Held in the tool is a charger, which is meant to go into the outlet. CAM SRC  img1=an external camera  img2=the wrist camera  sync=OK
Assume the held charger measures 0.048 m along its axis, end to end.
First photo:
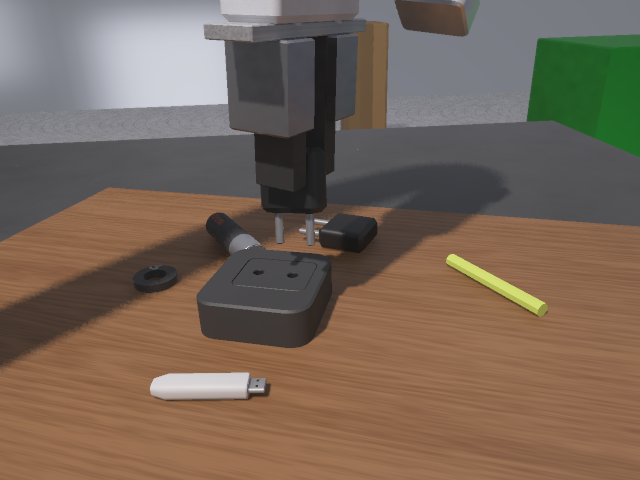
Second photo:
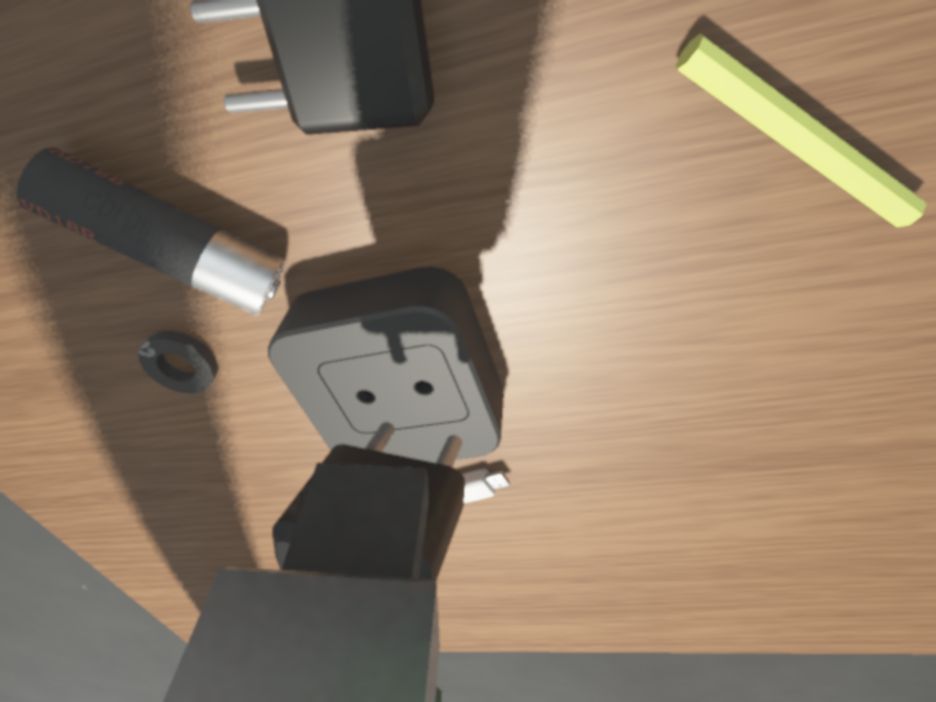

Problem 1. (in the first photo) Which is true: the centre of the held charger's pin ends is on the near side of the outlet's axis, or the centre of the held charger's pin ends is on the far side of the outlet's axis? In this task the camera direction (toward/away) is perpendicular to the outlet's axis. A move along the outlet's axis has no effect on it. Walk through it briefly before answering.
The first photo: tip at (295, 244), outlet at (275, 273)
The second photo: tip at (421, 434), outlet at (394, 392)
Let g be the gap along the axis, d the offset away from the first photo's camera, and s the offset to the right in the first photo
s ≈ 11.3 mm
In the first photo it looks 14.1 mm out along the axis: 0.88 g + 0.47 d - 0.01 s = 14.1
In the second photo it looks 8.9 mm out along the axis: 0.73 g - 0.43 d - 0.53 s = 8.9
Solving: g = 18.2 mm, d = -3.8 mm
Answer: near side
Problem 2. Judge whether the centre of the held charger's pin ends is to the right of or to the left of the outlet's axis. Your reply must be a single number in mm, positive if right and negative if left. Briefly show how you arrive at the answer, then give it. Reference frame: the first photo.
Tip at (295, 244), outlet at (275, 273)
Gap along the axis ≈ 18.1 mm
Pushed straight in, it lands at (297, 275)
Its miss has a component of 21.4 px right
Scale that way ≈ 1.89 px/mm
Offset = 21.4 / 1.89 = 11.3 mm
Answer: +11.3
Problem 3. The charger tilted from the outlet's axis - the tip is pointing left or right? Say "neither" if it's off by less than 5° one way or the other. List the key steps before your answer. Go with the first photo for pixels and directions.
Tip at (295, 244)
20 mm back along its center line: (293, 205)
If it were straight, that would be at (293, 207)
The difference has a component of 0.7 px right
At about 1.99 px/mm, that's 0.7 / 1.99 = 0.4 mm
Its tail end leans asin(0.4 / 20) = 1° that way, so its tip points left
Answer: neither
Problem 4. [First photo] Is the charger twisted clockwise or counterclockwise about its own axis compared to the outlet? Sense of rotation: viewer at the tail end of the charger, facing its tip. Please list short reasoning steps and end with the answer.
Across its tip, its midline runs from (277, 243) to (314, 245)
Matched to the outlet, that would run from (273, 244) to (317, 244)
So it's rolled about 18° clockwise
Answer: clockwise
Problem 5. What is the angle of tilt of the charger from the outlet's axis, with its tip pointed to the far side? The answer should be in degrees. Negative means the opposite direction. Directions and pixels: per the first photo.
-16
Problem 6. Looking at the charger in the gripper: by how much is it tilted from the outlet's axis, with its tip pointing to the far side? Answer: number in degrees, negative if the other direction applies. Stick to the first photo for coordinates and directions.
-16
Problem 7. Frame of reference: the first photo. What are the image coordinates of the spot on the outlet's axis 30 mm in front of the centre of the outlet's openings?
(271, 221)
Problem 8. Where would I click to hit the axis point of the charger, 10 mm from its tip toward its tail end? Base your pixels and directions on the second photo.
(409, 456)
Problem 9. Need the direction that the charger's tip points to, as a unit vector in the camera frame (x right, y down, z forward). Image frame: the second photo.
[0.26, -0.42, 0.87]
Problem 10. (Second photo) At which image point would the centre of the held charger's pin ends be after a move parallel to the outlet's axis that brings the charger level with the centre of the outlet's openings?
(431, 387)
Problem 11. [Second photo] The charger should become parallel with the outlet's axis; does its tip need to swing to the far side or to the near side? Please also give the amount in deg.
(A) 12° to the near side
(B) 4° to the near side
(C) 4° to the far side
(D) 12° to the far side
A
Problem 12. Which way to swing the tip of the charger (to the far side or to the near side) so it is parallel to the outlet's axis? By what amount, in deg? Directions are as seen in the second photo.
near side, 12°
